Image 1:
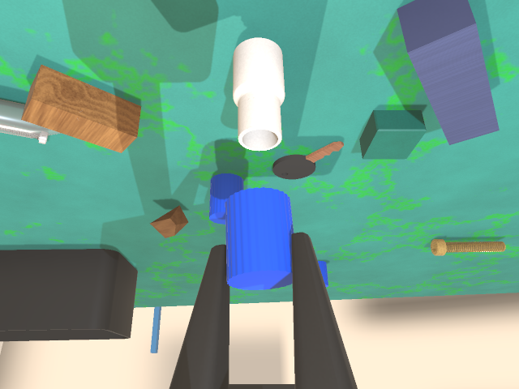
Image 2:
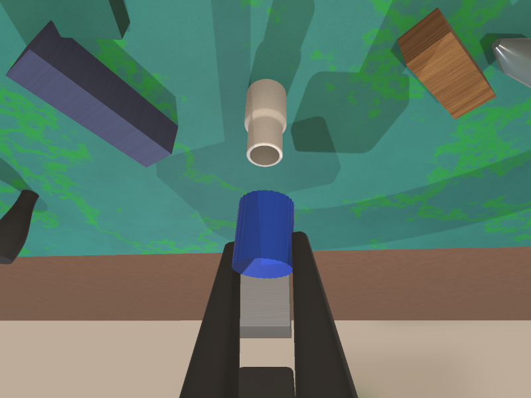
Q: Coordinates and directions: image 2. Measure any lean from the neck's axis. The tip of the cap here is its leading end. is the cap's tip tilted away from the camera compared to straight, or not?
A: no

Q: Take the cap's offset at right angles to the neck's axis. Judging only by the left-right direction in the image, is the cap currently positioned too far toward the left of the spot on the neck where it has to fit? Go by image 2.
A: No

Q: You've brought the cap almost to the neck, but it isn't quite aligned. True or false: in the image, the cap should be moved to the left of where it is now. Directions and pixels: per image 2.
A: True

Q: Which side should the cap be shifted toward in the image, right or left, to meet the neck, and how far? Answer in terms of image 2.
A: Left, 1.3 mm

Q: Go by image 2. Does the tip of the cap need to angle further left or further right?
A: Further left
